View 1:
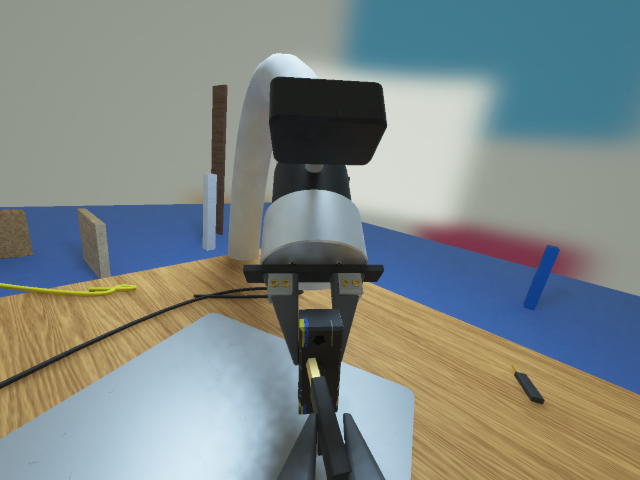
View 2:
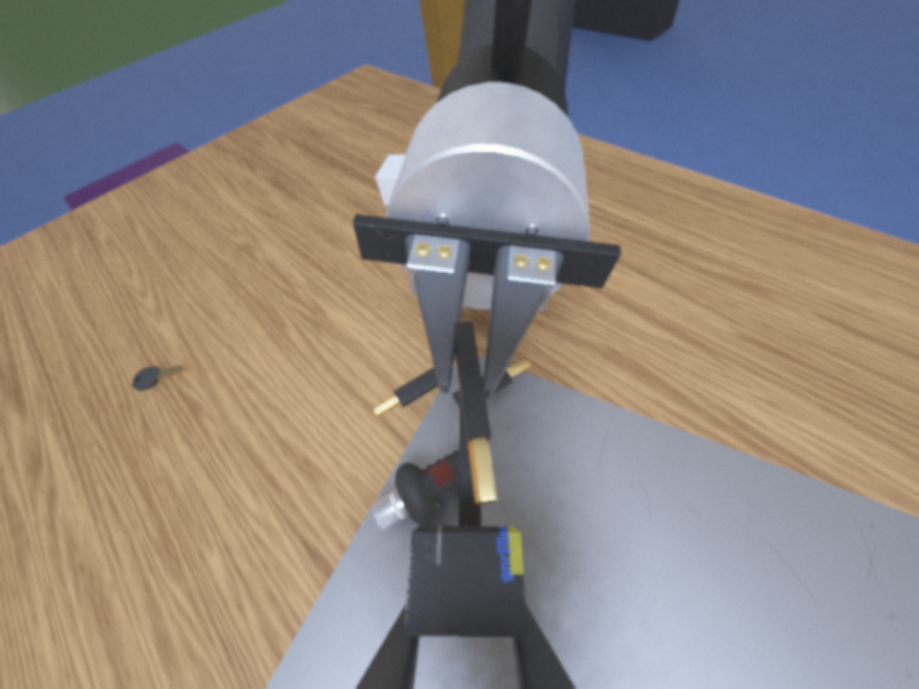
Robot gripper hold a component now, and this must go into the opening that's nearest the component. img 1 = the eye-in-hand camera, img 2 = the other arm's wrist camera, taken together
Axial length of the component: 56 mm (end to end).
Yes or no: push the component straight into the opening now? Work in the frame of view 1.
No. Tilt the component's rear end 7° left, pivoting on its tip. Shift the component 5.3 mm right and 6.6 mm toward the camera. Then slide it straight in.
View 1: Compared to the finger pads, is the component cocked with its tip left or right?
left
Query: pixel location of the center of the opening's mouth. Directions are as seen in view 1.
(319,340)
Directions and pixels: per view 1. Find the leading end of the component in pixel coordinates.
(311,361)
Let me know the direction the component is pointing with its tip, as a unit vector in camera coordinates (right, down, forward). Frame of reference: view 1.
[-0.21, -0.29, 0.93]
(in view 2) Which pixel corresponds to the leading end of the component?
(487,501)
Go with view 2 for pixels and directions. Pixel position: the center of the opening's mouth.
(470,529)
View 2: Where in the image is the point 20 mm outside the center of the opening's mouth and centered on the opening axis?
(470,447)
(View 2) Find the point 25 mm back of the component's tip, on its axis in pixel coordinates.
(474,415)
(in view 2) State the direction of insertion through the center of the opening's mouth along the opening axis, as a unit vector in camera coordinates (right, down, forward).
[-0.01, 0.84, -0.54]
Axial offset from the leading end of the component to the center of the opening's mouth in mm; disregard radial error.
7.6 mm
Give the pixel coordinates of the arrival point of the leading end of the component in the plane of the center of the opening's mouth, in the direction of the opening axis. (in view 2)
(488,533)
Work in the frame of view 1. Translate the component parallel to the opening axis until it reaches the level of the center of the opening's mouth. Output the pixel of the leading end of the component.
(310,351)
